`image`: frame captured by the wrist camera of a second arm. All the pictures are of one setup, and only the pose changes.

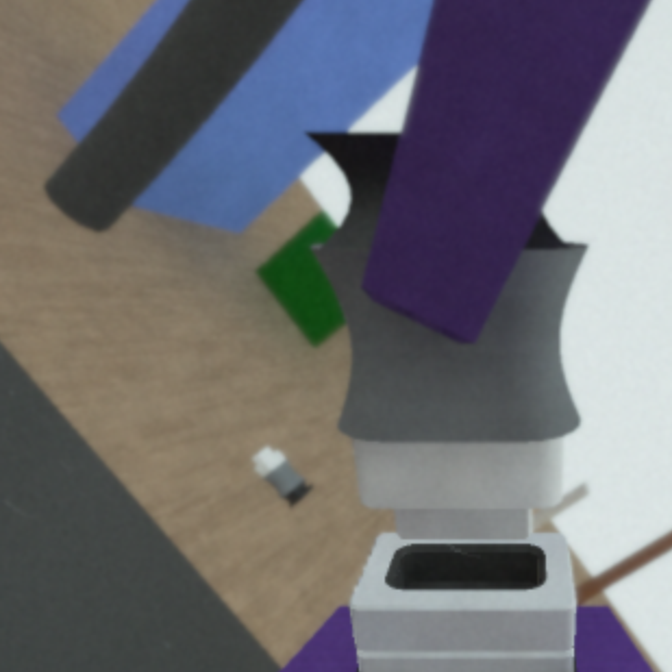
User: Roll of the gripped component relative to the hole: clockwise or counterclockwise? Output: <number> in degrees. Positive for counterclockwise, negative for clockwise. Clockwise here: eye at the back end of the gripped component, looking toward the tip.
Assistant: 0
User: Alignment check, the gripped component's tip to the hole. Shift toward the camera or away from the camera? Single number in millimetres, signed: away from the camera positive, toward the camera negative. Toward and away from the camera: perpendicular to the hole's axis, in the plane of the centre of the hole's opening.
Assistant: 0.0
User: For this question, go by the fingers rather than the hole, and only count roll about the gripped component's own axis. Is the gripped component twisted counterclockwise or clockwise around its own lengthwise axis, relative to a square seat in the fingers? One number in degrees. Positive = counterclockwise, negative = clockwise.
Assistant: 0
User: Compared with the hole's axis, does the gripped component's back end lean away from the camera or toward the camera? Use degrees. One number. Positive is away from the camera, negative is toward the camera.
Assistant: 0
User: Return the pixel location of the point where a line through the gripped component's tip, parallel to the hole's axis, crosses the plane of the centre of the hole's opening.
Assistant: (467, 565)

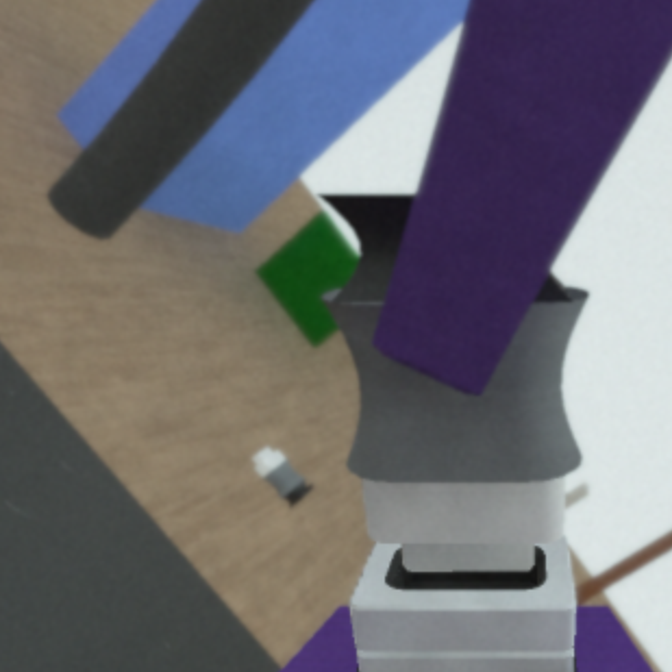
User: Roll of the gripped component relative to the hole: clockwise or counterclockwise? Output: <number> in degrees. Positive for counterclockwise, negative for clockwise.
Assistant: 0
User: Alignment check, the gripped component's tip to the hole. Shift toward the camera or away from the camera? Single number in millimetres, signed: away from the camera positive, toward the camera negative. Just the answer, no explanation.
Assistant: -0.1
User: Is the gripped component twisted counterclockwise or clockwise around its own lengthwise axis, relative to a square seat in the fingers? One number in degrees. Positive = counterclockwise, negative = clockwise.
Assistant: 0
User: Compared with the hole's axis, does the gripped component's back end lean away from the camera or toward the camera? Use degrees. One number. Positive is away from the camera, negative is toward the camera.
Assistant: 0
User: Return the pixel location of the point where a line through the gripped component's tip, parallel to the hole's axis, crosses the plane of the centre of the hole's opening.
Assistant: (470, 564)

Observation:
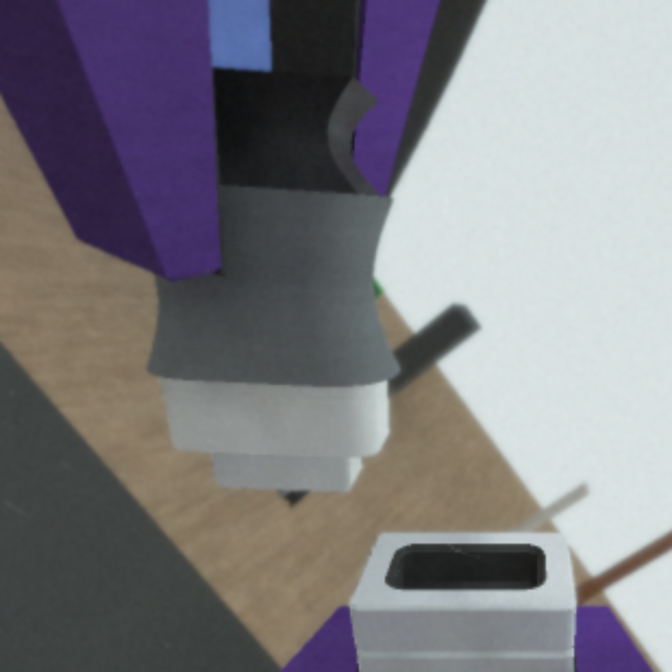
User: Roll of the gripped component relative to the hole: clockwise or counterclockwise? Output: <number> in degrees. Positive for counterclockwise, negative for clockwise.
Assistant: +2
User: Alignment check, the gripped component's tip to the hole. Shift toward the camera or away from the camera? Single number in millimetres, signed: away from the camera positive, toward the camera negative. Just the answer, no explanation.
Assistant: -9.9
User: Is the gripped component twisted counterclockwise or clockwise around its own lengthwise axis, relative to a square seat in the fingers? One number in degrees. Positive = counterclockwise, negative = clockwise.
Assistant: +24
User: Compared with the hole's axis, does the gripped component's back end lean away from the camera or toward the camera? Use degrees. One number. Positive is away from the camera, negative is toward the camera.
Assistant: 0
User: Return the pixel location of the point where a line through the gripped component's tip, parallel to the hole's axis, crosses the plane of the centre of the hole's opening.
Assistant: (305, 552)

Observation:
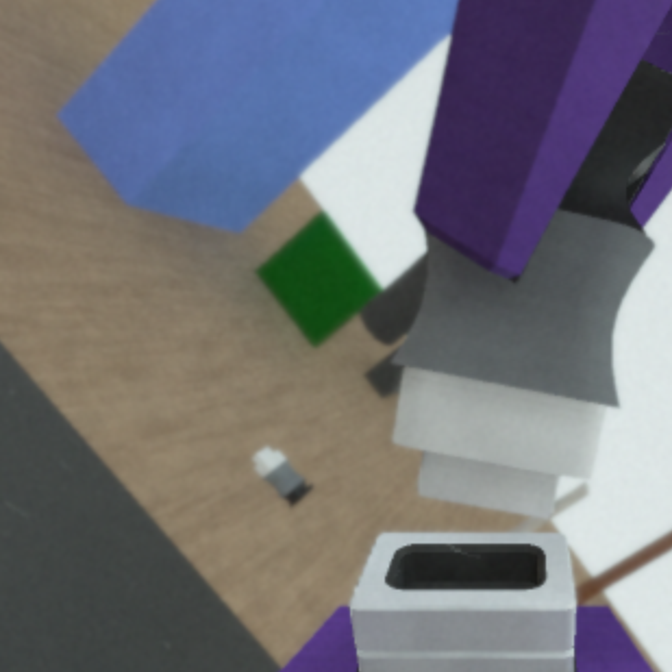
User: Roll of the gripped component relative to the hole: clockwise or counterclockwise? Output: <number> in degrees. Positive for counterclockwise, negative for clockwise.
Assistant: +1
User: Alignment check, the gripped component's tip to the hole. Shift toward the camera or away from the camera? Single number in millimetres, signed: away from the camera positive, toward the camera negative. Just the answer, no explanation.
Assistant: +0.4
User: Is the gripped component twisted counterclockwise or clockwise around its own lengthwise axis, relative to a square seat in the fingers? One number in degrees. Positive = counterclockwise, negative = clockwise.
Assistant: +25
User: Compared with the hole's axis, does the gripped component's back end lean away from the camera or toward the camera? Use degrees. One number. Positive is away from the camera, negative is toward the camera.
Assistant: +16
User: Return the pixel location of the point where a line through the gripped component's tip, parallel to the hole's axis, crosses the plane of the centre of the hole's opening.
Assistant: (486, 565)

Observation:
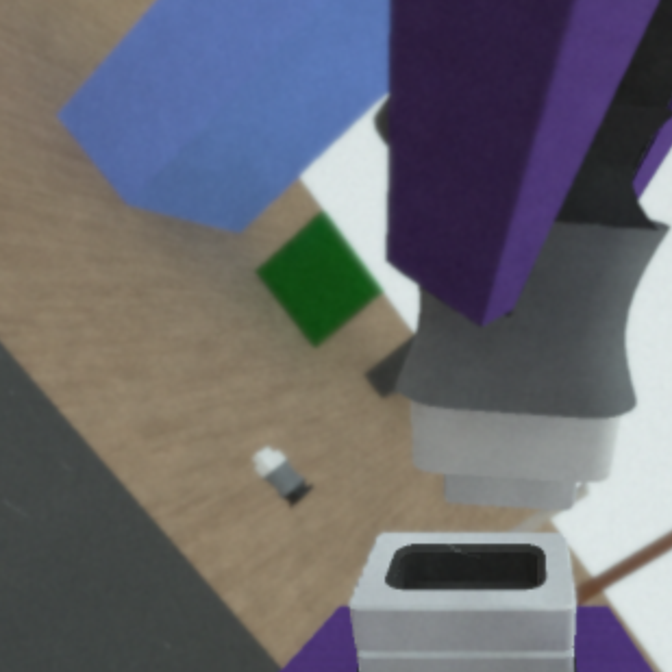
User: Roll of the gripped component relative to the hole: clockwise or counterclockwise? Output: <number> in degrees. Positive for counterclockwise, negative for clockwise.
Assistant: 0
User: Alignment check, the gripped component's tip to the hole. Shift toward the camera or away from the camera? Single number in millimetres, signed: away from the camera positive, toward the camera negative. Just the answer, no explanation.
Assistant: -2.9
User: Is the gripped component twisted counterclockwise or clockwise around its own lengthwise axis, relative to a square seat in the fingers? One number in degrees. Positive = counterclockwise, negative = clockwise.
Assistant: +26
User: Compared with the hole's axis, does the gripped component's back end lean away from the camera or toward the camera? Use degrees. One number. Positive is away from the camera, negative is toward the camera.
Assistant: -5
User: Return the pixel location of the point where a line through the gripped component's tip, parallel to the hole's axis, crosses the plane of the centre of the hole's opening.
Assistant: (510, 552)

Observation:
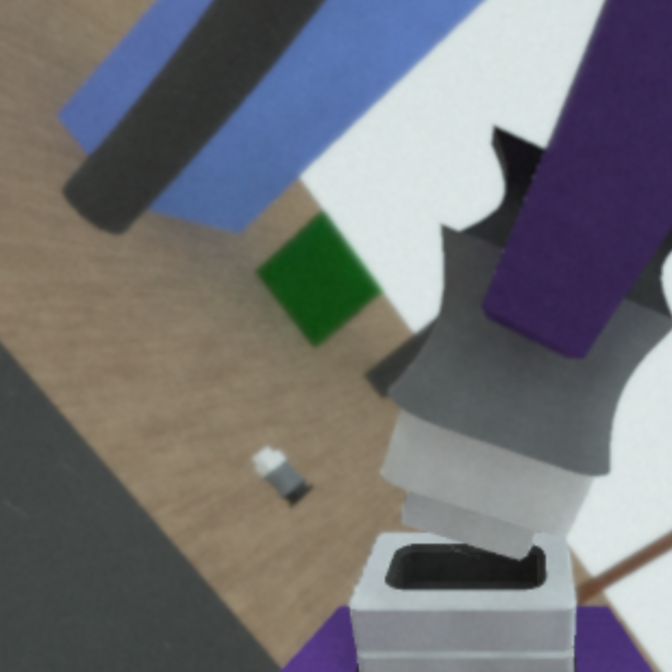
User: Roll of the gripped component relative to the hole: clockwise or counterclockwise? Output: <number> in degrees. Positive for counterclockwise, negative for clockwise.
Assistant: +3
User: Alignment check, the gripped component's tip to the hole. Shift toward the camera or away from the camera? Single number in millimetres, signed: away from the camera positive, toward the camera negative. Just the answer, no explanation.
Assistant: -0.2
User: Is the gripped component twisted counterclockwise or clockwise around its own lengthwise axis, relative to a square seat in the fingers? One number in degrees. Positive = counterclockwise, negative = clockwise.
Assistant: +3
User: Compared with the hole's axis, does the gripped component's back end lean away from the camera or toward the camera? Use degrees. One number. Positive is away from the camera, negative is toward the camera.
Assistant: +2
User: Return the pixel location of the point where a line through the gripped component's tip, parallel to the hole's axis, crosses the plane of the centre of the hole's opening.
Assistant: (465, 564)

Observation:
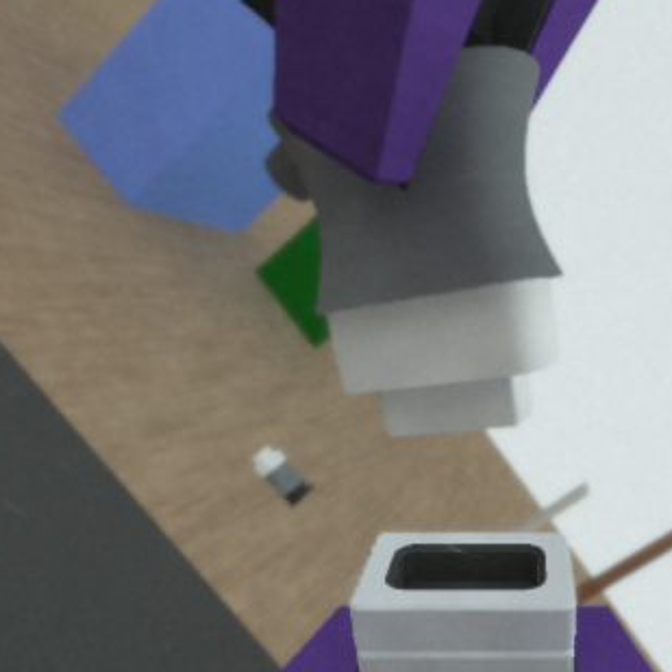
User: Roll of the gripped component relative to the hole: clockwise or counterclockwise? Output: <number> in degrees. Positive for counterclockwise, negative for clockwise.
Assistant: -17
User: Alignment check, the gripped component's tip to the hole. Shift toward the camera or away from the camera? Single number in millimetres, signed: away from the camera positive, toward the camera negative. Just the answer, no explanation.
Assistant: +0.3
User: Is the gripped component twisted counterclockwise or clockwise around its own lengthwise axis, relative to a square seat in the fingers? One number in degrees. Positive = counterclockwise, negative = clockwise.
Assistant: 0
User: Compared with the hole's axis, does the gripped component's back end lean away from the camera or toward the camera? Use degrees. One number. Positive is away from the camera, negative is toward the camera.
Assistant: +9
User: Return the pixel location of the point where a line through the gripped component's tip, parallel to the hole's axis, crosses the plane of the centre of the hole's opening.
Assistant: (468, 566)

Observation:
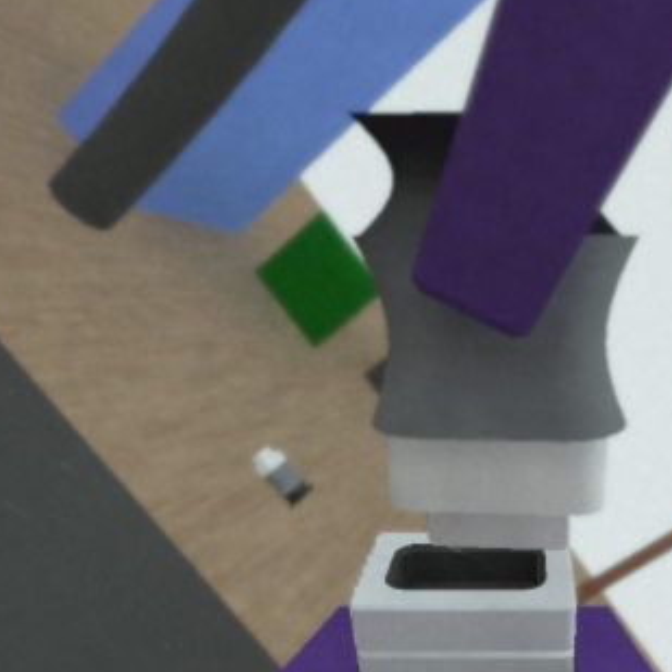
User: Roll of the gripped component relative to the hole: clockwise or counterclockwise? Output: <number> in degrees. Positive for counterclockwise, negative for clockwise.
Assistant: -4
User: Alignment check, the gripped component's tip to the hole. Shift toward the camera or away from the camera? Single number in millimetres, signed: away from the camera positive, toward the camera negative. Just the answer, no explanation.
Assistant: +4.7
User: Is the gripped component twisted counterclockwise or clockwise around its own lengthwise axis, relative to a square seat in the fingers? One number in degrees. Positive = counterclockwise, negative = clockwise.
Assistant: -4
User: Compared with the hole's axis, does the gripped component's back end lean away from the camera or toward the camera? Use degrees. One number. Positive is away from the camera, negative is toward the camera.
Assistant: +3
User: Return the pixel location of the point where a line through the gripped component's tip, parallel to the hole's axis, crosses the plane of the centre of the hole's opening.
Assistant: (501, 582)
